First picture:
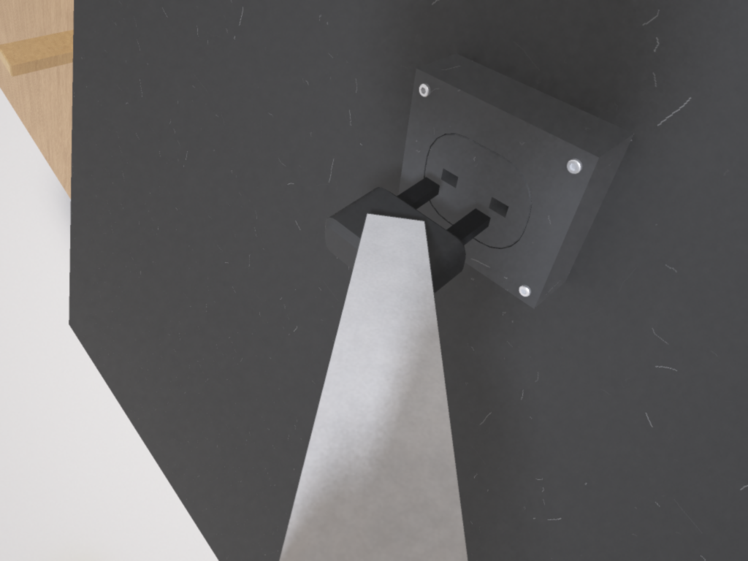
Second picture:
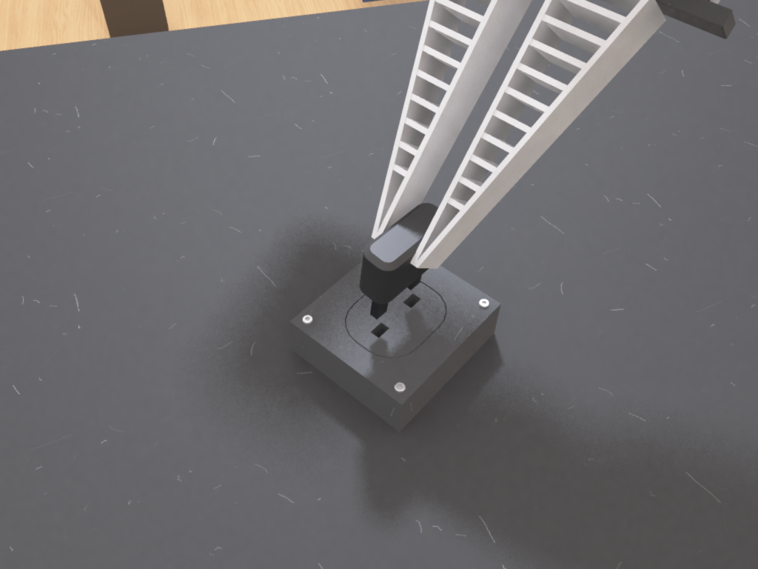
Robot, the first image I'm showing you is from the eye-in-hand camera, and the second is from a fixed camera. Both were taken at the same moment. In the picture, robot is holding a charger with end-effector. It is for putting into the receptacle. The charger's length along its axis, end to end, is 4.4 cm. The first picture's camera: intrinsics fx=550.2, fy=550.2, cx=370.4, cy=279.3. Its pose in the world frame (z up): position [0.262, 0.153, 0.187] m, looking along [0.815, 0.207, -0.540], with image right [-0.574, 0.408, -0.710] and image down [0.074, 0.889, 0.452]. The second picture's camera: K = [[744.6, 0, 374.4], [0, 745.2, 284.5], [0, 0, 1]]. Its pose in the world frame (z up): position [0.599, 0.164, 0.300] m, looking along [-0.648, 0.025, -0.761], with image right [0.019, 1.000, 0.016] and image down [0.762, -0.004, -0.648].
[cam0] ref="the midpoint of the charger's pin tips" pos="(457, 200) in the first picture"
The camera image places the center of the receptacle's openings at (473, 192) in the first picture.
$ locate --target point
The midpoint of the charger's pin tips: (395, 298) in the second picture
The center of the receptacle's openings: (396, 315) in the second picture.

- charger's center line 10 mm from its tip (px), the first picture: (438, 214)
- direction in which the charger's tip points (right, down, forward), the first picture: [0.72, -0.52, 0.47]
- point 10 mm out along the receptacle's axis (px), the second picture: (397, 300)
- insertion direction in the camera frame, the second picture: [-0.02, 0.65, 0.76]
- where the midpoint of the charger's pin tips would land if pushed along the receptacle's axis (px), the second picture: (394, 313)
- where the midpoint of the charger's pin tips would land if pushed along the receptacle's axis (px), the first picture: (475, 189)
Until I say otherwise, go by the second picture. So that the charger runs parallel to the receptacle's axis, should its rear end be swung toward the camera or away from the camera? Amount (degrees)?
4° away
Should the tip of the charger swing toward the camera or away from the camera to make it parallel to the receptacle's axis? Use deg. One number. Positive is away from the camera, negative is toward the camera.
-4
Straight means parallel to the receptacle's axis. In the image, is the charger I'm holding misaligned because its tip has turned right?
No
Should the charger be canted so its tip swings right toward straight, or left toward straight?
Right
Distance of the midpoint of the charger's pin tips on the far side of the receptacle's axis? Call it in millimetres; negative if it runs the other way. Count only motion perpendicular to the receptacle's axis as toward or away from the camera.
1.2
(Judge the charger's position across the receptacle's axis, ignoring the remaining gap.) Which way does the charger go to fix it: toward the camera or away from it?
Toward the camera, 1.2 mm.
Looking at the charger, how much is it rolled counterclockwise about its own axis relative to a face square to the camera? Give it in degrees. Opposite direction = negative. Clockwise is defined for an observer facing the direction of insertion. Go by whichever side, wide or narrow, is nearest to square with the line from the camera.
-32
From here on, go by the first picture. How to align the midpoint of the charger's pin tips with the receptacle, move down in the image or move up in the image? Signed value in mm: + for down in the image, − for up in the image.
0.4
